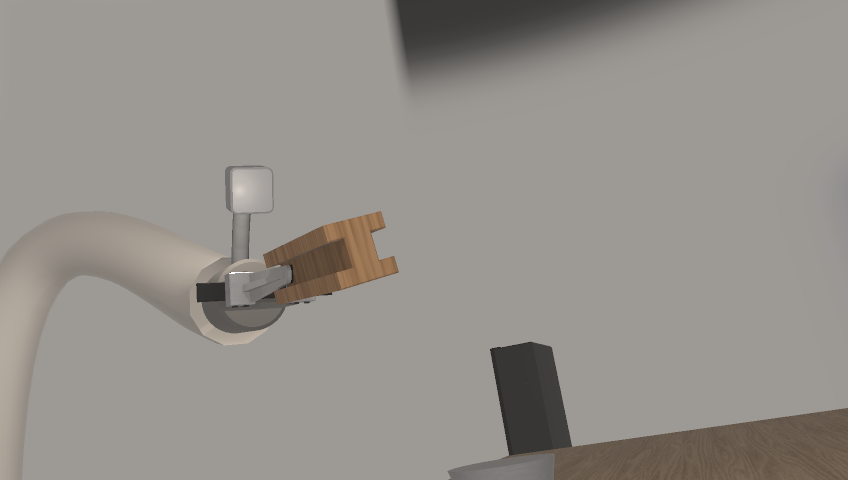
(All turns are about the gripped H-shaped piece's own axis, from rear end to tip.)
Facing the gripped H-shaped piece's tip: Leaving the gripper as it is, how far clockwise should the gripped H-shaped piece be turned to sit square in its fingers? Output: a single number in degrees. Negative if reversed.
13
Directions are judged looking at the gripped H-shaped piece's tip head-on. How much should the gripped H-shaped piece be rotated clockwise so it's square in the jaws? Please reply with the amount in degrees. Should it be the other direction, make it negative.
13
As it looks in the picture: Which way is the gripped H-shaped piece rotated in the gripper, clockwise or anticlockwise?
Anticlockwise
